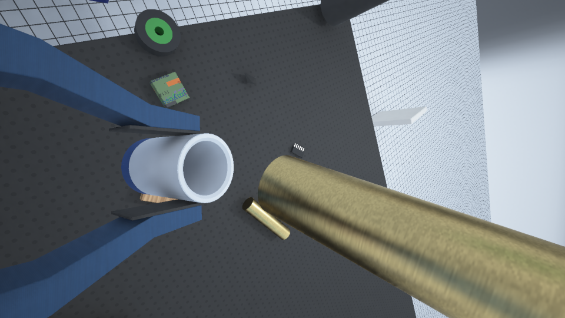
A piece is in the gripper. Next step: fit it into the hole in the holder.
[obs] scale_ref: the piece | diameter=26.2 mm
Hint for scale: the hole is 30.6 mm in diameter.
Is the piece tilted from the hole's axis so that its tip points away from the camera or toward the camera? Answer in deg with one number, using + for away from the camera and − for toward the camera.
6
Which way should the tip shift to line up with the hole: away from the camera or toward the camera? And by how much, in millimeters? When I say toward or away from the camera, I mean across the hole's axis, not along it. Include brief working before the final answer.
Tip at (280, 184), hole at (209, 168)
Gap along the axis ≈ 49.0 mm
Pushed straight in, it lands at (205, 179)
Its miss has a component of 3.4 px toward the camera
Scale that way ≈ 1.46 px/mm
Offset = 3.4 / 1.46 = 2.3 mm
Answer: away, 2.3 mm
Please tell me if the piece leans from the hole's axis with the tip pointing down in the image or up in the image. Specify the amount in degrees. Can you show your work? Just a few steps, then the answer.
Tip at (280, 184)
50 mm back along its center line: (402, 238)
If it were straight, that would be at (411, 193)
The difference has a component of 44.0 px down in the image
At about 3.28 px/mm, that's 44.0 / 3.28 = 13.4 mm
Its rear end leans asin(13.4 / 50) = 16° that way, so its tip points up in the image
Answer: up, 16°
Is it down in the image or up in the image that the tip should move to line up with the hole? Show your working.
Tip at (280, 184), hole at (209, 168)
Gap along the axis ≈ 49.0 mm
Pushed straight in, it lands at (205, 179)
Its miss has a component of 11.1 px down in the image
Scale that way ≈ 1.82 px/mm
Offset = 11.1 / 1.82 = 6.1 mm
Answer: up
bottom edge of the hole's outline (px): (207, 195)
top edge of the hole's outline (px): (211, 140)
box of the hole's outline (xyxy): [185, 140, 229, 195]
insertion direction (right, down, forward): [-0.84, 0.00, 0.54]
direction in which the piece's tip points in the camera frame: [-0.73, -0.26, 0.63]
